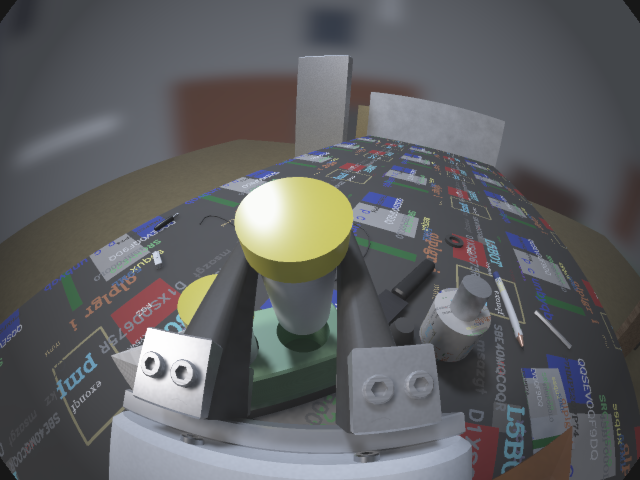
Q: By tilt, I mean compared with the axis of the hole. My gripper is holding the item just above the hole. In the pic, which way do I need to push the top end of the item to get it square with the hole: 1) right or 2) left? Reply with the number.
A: 1

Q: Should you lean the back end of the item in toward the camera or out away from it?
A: away

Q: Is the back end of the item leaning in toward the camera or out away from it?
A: toward

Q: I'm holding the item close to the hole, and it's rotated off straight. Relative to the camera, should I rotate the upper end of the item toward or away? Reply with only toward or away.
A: away
